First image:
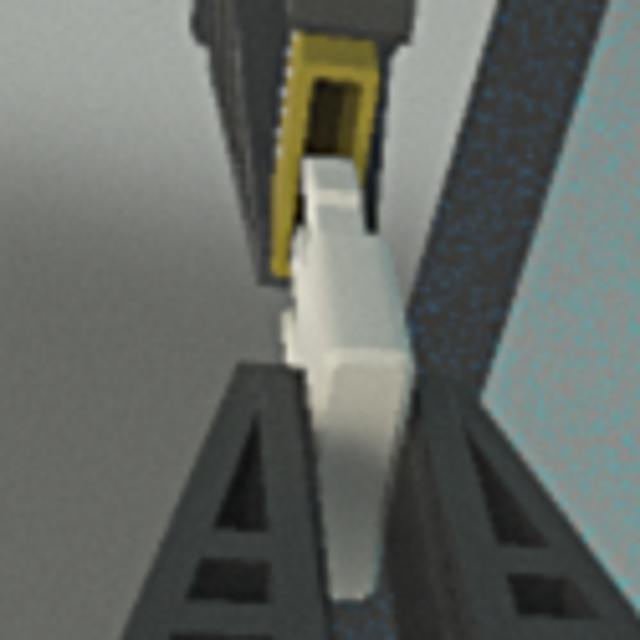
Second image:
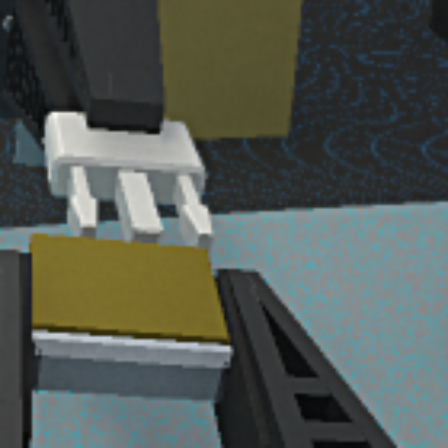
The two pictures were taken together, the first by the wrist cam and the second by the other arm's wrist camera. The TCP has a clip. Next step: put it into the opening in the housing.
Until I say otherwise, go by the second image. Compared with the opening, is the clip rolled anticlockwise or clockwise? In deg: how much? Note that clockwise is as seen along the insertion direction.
0°
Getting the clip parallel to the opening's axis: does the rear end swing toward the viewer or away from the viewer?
toward
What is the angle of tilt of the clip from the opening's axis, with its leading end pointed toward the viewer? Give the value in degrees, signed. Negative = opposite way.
2
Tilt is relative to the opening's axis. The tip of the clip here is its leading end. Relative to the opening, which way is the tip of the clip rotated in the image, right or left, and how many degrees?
Right, 3 degrees
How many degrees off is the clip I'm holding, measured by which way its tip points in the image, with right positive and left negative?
3°
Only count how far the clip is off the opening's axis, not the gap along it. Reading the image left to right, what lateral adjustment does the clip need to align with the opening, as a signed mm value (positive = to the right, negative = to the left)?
-5.1 mm
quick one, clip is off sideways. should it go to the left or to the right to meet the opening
to the left
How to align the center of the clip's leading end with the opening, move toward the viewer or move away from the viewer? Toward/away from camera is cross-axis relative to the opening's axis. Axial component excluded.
toward
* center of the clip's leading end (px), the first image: [317, 245]
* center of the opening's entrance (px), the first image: [323, 175]
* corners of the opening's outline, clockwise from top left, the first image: [311, 75], [364, 81], [335, 269], [286, 264]
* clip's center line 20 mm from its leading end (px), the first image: [330, 341]
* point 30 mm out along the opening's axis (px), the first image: [326, 322]
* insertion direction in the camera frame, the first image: [-0.02, -0.59, 0.81]
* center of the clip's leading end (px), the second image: [146, 244]
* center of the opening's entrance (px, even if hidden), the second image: [116, 264]
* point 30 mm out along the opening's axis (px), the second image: [105, 172]
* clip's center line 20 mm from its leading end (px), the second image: [130, 188]
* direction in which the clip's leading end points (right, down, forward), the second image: [0.12, 0.55, -0.83]
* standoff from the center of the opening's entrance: 6.6 mm
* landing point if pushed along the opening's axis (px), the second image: [150, 267]
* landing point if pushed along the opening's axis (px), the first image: [317, 216]
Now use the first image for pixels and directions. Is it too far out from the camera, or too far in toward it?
Too far out from the camera, 5.2 mm.
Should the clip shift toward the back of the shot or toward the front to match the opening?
Toward the front
